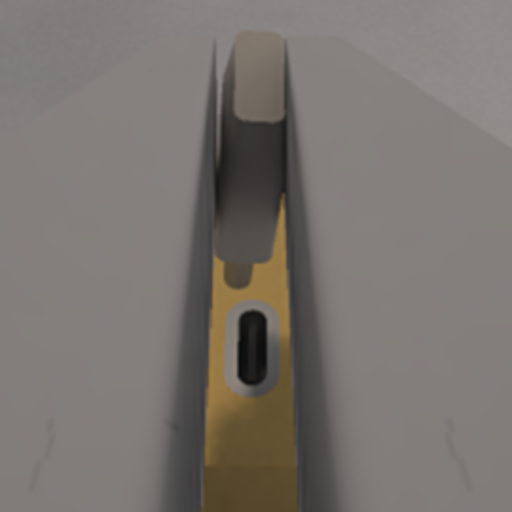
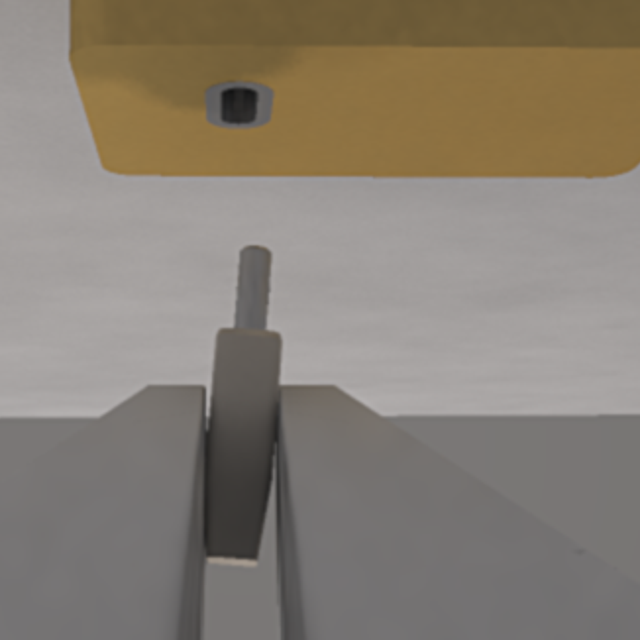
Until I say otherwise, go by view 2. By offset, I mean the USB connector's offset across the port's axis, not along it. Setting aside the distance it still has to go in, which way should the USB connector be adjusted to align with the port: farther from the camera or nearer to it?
Nearer
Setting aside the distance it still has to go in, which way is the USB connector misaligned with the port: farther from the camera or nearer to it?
Farther
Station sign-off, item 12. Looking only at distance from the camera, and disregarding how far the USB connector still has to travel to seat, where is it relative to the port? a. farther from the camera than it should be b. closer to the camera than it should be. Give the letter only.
a
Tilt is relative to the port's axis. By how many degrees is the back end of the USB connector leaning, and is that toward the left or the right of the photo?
4°, toward the left.
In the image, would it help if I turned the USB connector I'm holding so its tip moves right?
No
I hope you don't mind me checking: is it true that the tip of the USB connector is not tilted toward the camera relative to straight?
Yes
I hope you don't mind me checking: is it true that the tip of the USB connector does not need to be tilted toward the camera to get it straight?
No
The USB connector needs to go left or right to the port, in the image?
Left
